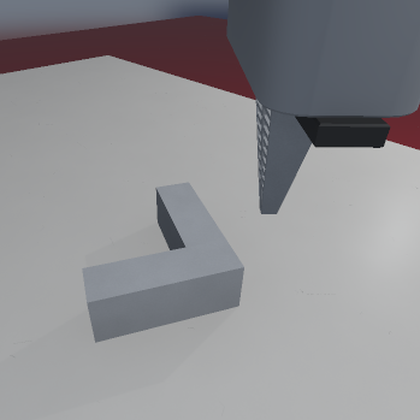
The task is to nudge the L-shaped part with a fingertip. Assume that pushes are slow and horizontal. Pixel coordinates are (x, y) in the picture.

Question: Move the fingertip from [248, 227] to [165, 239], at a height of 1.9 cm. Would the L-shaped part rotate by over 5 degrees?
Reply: Yes.
